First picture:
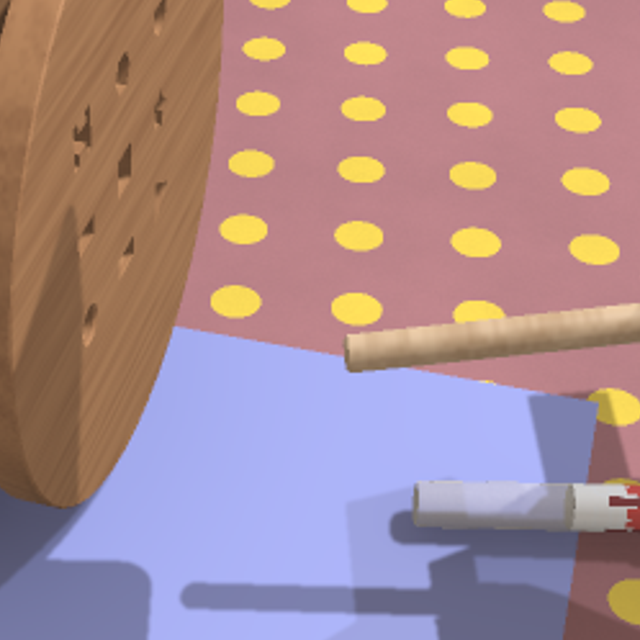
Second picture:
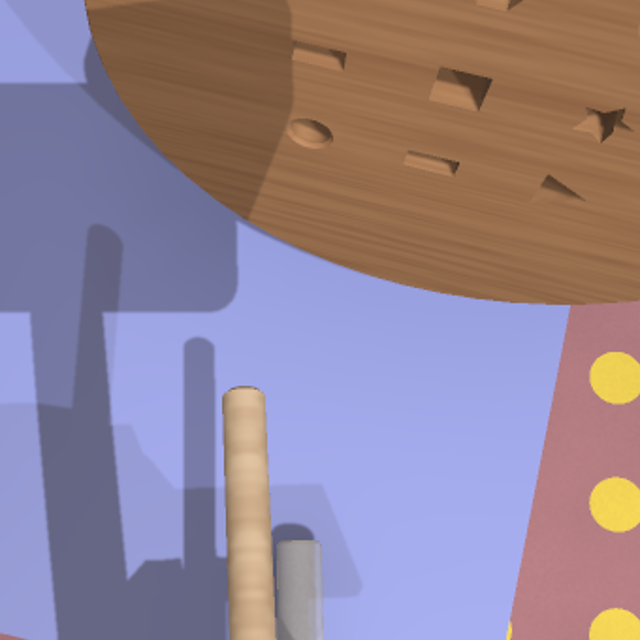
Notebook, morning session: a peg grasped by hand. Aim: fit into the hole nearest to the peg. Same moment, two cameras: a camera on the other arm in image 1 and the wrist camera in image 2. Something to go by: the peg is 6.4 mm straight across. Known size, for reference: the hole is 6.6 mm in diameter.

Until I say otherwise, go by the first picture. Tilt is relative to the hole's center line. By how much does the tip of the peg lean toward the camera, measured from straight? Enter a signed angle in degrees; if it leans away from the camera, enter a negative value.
8°
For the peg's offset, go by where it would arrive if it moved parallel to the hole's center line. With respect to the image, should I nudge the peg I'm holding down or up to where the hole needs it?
down
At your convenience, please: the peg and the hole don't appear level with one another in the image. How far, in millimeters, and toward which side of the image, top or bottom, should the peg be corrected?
Toward the bottom, 4 mm
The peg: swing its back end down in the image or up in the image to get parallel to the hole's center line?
down
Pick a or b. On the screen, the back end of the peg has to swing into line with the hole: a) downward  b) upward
a
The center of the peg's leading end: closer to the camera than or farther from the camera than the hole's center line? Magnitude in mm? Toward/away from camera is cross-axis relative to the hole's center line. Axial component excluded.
2 mm closer
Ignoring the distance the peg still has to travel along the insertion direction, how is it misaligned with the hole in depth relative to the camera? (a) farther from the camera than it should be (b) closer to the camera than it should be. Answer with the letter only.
b
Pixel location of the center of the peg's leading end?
(344, 354)
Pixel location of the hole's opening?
(90, 324)
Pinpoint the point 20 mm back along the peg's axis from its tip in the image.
(465, 341)
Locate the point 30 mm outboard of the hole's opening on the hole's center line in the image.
(255, 358)
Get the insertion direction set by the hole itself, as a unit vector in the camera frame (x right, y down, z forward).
[-0.95, -0.23, 0.22]
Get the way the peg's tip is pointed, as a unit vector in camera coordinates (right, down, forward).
[-0.99, 0.09, 0.13]
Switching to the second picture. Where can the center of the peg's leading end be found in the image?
(243, 392)
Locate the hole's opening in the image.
(309, 133)
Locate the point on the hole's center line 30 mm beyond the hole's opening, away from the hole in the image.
(261, 307)
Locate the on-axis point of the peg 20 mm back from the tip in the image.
(248, 522)
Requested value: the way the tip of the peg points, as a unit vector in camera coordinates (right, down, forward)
[-0.04, -0.96, 0.27]
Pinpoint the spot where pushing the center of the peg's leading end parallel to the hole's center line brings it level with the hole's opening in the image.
(318, 121)
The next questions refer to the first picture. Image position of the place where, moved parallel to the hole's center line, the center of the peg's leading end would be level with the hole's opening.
(91, 303)
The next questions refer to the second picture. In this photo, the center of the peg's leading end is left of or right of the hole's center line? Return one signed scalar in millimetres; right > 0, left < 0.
1
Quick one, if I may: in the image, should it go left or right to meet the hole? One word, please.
left
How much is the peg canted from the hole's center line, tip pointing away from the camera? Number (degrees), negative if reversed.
10
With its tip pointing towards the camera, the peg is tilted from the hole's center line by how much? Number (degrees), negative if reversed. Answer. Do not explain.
-10
